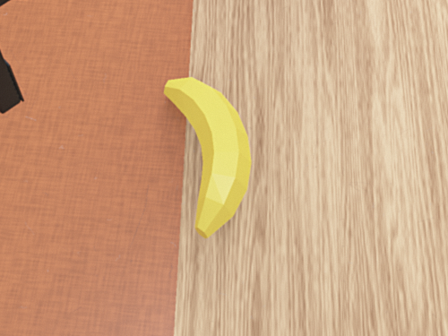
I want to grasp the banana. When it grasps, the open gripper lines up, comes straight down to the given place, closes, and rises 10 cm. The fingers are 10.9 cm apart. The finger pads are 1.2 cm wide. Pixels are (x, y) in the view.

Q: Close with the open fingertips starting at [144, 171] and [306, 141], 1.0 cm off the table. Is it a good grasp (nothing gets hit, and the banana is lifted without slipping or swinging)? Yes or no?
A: Yes
